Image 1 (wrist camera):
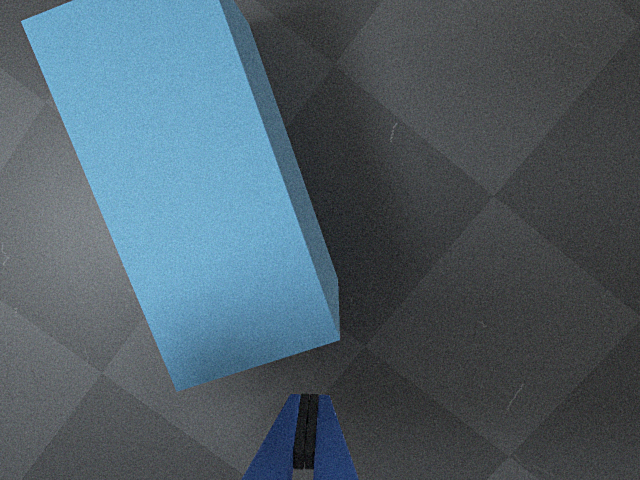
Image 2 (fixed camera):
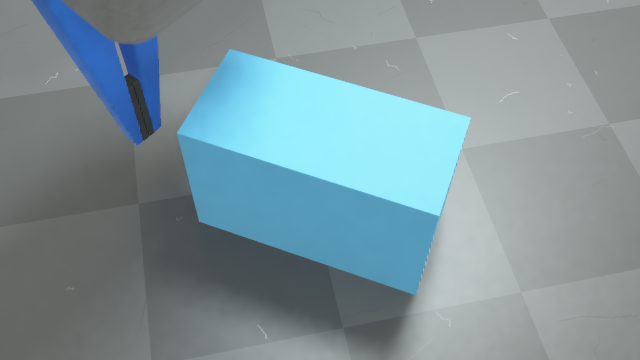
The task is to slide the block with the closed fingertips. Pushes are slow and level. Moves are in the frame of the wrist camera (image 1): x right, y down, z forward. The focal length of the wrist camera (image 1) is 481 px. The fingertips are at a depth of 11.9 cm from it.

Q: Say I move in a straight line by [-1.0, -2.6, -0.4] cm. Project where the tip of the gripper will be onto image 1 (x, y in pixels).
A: [266, 298]

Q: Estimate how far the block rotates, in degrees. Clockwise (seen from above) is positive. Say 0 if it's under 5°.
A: 0

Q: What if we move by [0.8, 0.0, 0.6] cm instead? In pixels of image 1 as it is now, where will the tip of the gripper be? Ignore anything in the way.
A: [342, 393]
